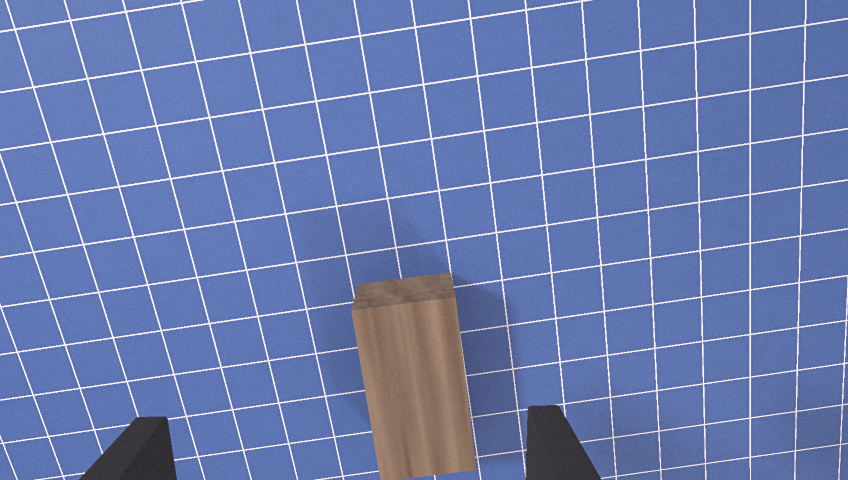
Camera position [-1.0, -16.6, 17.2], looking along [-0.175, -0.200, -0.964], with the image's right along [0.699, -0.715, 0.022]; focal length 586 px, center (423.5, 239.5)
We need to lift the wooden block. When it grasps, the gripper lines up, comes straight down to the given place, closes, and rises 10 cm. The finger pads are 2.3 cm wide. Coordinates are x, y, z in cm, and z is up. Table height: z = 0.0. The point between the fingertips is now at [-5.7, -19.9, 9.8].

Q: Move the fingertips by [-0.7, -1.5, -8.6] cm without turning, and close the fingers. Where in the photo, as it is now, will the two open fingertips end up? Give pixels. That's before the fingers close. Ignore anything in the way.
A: [317, 333] and [489, 329]

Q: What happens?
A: It's held firmly, and lifts cleanly.

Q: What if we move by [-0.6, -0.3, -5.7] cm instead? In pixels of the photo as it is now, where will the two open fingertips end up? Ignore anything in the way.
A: [263, 351] and [472, 346]

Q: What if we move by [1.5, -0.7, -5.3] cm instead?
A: [330, 310] and [550, 304]

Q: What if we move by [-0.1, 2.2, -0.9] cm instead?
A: [82, 364] and [415, 355]

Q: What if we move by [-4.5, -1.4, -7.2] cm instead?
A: [213, 442] and [394, 437]

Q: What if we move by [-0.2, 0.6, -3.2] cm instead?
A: [210, 365] and [469, 358]

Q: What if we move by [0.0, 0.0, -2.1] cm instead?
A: [221, 404] and [501, 396]
